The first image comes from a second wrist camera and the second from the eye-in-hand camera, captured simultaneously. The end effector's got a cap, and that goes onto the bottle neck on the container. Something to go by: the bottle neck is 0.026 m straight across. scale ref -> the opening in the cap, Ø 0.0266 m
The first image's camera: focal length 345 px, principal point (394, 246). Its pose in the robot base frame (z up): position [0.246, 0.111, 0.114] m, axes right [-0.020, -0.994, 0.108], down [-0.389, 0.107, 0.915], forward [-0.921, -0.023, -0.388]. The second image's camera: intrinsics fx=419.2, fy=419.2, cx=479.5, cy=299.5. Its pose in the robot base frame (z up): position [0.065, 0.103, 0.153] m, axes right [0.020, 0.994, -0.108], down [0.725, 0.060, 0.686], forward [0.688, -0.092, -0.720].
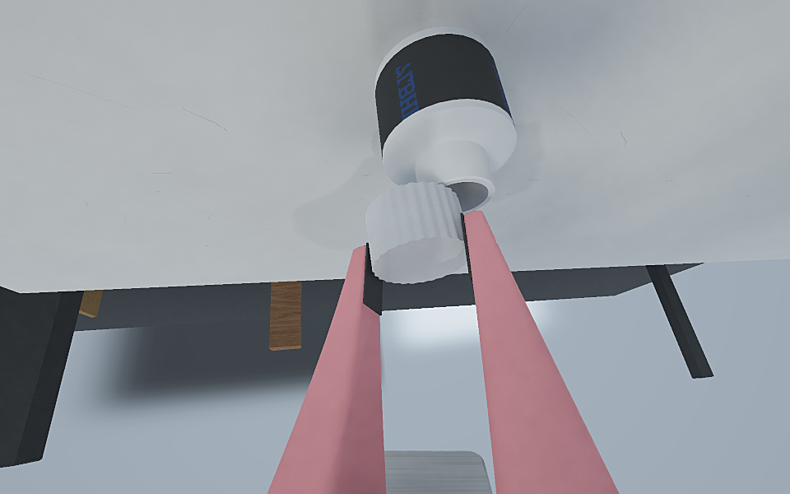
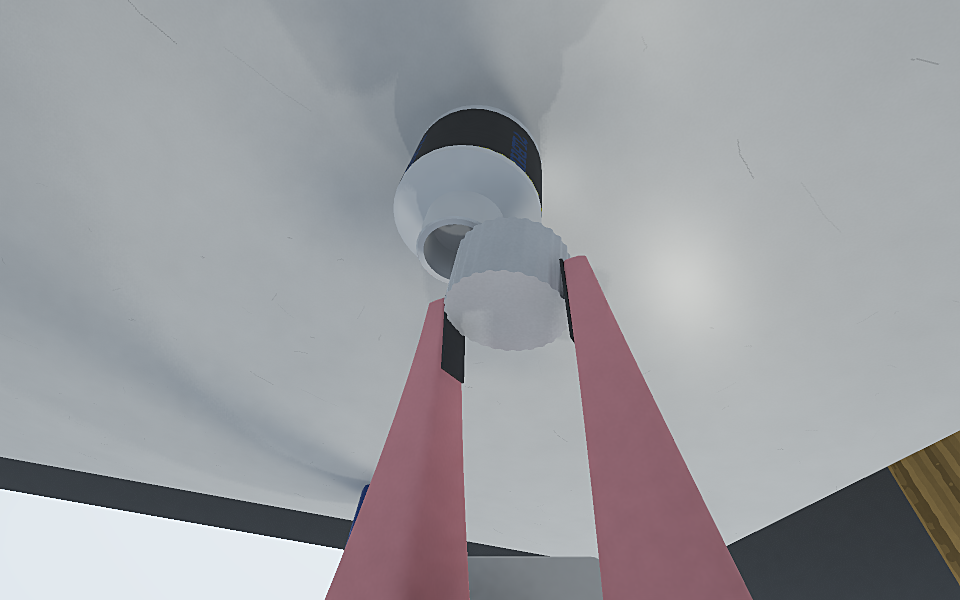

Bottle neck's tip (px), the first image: (457, 199)
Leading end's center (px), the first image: (412, 212)
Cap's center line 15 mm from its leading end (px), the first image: (420, 250)
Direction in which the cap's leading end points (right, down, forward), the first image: [-0.15, -0.87, 0.47]
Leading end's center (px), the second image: (513, 262)
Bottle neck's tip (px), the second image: (458, 254)
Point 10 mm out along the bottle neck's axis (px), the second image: (453, 276)
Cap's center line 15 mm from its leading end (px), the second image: (507, 301)
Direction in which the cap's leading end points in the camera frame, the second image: [0.15, -0.75, 0.65]
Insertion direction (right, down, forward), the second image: [0.11, -0.69, 0.72]
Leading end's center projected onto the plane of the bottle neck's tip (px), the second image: (513, 255)
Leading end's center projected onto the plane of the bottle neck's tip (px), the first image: (411, 204)
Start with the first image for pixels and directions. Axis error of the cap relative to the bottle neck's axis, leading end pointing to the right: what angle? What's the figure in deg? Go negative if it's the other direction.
-3.4
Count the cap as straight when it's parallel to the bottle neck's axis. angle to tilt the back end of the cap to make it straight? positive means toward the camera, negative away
-4.9°
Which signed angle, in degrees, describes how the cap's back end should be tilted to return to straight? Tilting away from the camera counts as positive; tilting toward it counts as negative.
+4.9°
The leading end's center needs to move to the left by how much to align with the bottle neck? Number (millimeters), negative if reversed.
-16
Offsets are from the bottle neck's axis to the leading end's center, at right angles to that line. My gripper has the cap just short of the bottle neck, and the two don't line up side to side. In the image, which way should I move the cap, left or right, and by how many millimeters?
Right, 16 mm
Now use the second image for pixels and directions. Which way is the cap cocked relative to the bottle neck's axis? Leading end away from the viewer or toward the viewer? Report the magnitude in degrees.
Toward, 5.7 degrees
